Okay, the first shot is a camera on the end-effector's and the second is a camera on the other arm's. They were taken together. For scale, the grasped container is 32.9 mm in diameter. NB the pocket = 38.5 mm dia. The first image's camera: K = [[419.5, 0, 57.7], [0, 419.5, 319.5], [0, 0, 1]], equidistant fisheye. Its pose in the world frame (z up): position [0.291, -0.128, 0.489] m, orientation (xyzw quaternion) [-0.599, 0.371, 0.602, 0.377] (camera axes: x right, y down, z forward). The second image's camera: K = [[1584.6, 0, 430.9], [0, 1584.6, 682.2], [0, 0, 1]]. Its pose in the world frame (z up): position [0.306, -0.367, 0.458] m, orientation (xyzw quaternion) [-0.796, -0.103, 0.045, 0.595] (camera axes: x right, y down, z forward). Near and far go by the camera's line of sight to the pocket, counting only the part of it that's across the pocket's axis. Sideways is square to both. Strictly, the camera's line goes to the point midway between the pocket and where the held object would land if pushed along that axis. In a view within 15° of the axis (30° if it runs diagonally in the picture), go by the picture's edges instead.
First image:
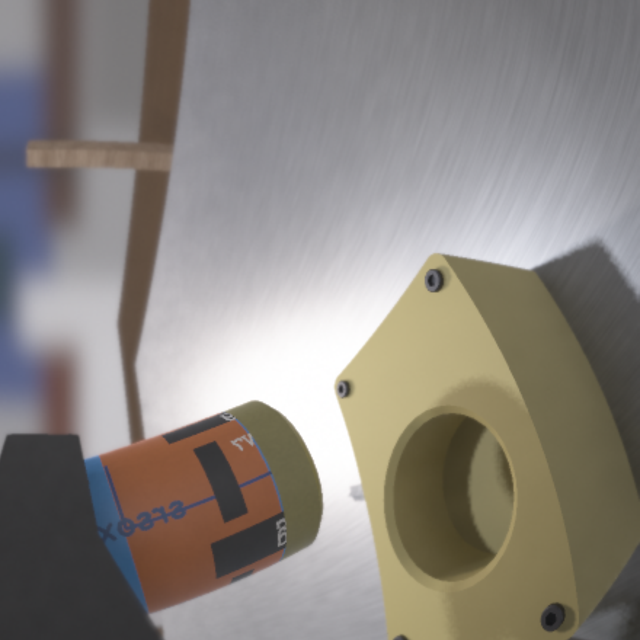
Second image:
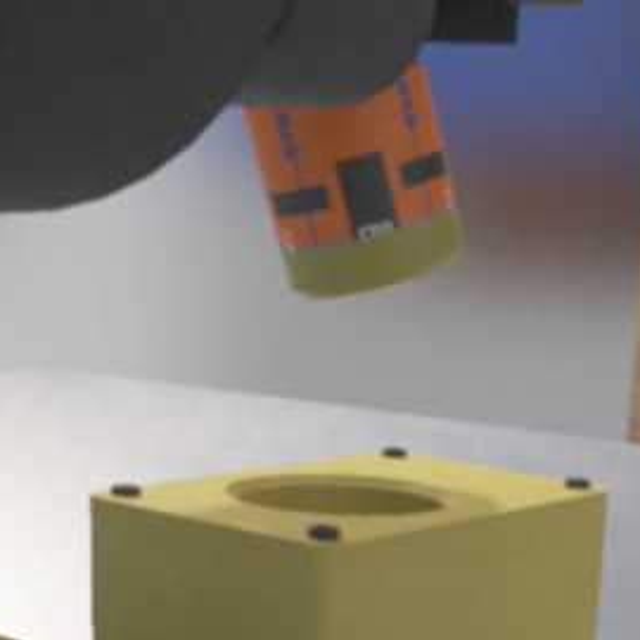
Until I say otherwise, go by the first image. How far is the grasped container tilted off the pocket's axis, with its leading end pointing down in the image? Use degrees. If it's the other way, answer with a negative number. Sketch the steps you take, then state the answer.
Leading end at (283, 471)
30 mm back along its center line: (145, 527)
If it were straight, that would be at (140, 484)
The difference has a component of 42.8 px down in the image
At about 5.17 px/mm, that's 42.8 / 5.17 = 8.3 mm
Its back end leans asin(8.3 / 30) = 16° that way, so its leading end points up in the image
=> -16
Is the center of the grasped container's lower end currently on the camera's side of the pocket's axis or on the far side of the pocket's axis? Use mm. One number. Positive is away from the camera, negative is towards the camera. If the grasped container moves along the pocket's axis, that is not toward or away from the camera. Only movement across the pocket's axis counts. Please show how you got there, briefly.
The first image: leading end at (283, 471), pocket at (442, 501)
The second image: leading end at (379, 277), pocket at (342, 493)
Let g be the gap along the axis, d the offset away from the first image's camera, and s the offset downward in the first image
s ≈ -14.3 mm
In the first image it looks 30.0 mm out along the axis: 0.64 g + 0.76 d + 0.08 s = 30.0
In the second image it looks 39.7 mm out along the axis: 0.98 g + 0.14 d - 0.11 s = 39.7
Solving: g = 37.6 mm, d = 9.3 mm
=> 9.3
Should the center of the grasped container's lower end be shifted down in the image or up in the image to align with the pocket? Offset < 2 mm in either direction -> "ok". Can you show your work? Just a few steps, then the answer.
Leading end at (283, 471), pocket at (442, 501)
Gap along the axis ≈ 37.4 mm
Pushed straight in, it lands at (407, 449)
Its miss has a component of 60.7 px up in the image
Scale that way ≈ 4.24 px/mm
Offset = 60.7 / 4.24 = 14.3 mm
=> Down
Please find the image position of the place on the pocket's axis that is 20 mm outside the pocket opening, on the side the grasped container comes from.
(382, 521)
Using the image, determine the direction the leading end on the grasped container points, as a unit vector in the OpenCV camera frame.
[0.96, -0.29, 0.02]
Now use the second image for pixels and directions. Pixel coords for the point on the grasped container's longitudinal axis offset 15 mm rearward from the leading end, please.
(358, 194)
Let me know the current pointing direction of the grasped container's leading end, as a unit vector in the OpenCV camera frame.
[0.23, 0.90, 0.37]
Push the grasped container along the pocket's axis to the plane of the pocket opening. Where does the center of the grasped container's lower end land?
(371, 479)
